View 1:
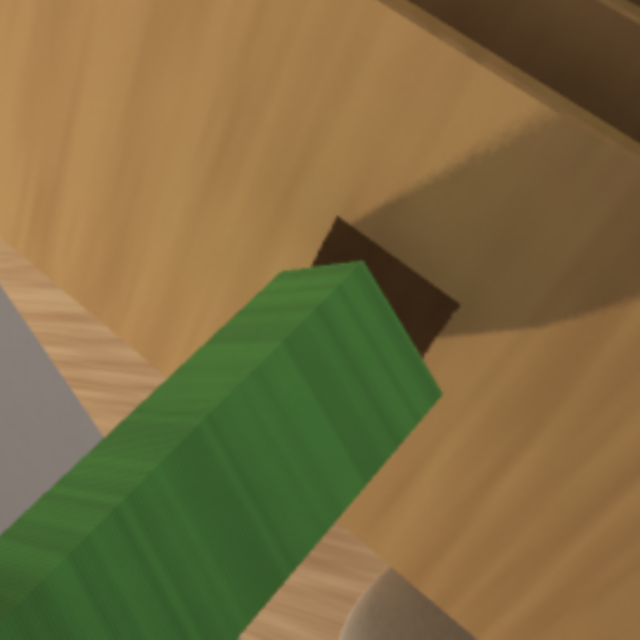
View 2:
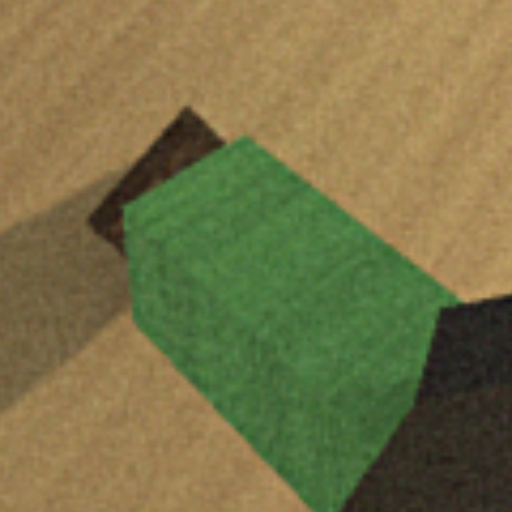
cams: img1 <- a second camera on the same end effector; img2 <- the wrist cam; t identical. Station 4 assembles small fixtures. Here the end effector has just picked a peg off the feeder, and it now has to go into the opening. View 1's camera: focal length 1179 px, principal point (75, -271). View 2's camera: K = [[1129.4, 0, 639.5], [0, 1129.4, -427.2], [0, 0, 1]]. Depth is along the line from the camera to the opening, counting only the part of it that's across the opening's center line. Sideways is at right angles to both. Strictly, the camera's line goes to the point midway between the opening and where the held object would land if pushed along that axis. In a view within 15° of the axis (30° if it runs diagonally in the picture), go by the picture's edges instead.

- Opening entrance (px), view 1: (377, 291)
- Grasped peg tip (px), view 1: (357, 329)
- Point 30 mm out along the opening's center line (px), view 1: (246, 518)
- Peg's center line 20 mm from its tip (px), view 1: (241, 451)
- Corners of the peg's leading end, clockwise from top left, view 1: (281, 270), (363, 260), (443, 394), (353, 392)
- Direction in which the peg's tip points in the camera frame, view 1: [0.74, -0.33, 0.59]
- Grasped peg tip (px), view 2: (191, 225)
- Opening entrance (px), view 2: (176, 196)
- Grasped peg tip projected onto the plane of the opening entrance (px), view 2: (167, 206)
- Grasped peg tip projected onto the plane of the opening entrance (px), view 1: (382, 286)
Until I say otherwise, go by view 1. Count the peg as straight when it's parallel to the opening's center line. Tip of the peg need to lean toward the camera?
Yes
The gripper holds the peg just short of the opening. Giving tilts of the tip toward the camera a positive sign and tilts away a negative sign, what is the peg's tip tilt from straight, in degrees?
-2°
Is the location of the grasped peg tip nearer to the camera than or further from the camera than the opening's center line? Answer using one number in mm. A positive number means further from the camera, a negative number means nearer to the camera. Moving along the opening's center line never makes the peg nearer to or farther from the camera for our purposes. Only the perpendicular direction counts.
-1
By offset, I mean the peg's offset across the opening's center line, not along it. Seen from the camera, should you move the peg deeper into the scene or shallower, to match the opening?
Deeper
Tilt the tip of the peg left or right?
Left
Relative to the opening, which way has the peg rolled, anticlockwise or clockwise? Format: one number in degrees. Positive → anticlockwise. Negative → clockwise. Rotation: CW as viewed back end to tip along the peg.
-28
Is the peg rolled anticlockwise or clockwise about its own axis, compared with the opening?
Clockwise
